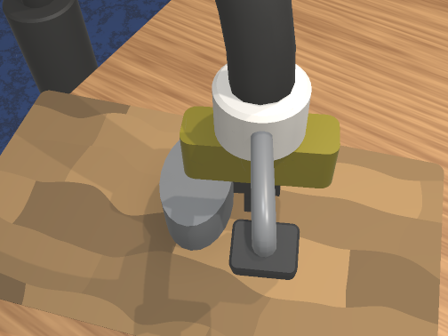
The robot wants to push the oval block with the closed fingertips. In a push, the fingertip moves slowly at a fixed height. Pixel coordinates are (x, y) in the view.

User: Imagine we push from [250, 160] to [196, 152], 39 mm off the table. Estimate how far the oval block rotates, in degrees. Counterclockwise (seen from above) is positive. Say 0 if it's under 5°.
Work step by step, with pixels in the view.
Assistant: In the view, it goes mostly left.
The center of mass is at [198, 188]. Projected to the push's height, it's at [196, 177].
The push's line passes above the center of mass.
Pushing left, above the center of mass, turns it counterclockwise.
Answer: 38
